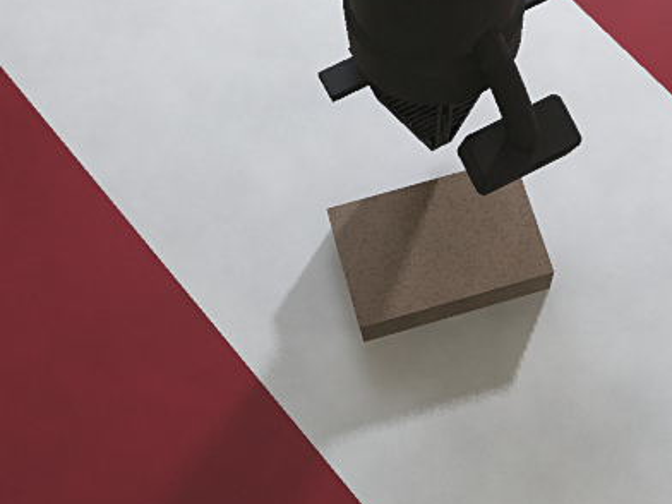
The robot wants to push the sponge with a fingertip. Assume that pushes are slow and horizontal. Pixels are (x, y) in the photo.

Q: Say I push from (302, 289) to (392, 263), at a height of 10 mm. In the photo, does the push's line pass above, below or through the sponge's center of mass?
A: Through it

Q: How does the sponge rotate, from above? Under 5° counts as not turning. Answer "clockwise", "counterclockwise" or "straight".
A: straight
